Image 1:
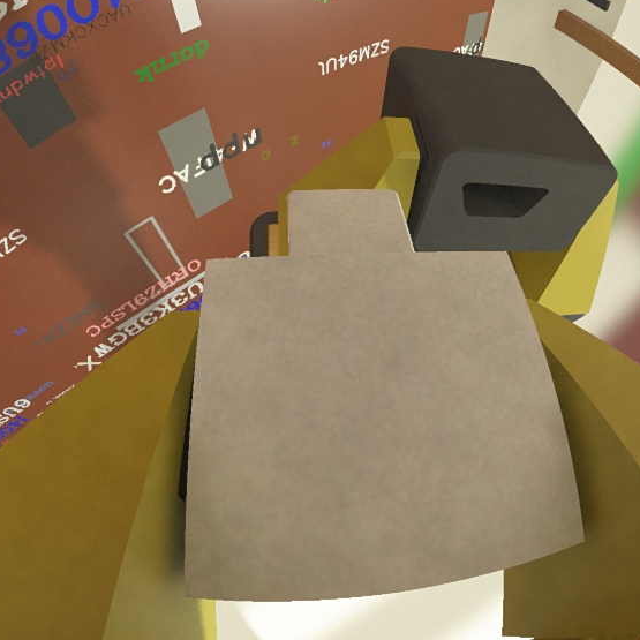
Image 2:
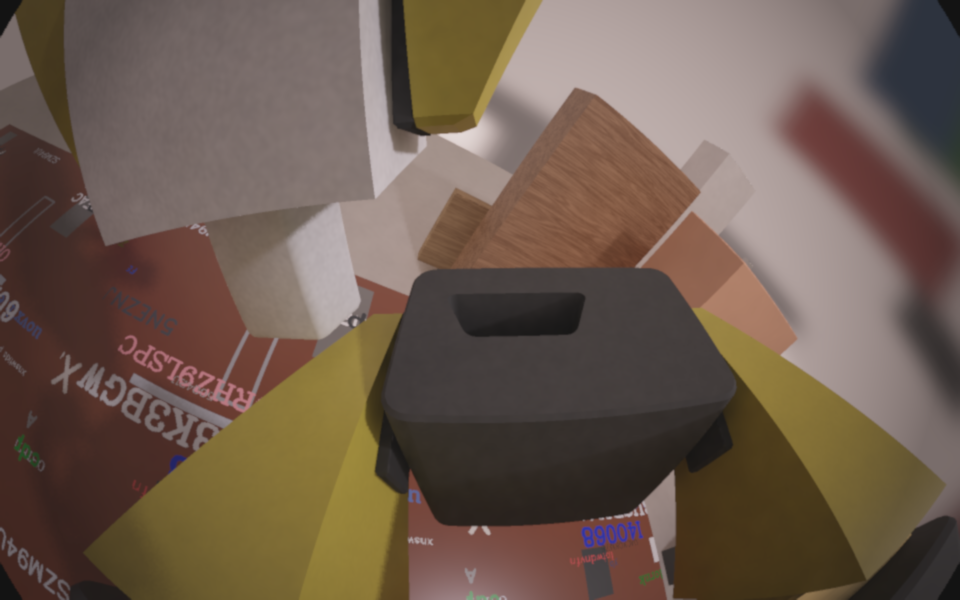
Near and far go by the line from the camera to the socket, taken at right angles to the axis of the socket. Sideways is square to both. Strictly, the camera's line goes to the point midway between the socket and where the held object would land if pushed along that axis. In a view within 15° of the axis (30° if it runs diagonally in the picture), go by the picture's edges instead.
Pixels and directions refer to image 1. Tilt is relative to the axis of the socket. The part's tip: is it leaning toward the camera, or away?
away

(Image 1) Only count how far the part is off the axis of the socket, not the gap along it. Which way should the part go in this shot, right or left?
It should go right.

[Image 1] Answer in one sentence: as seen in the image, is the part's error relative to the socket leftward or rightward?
Its error is leftward.
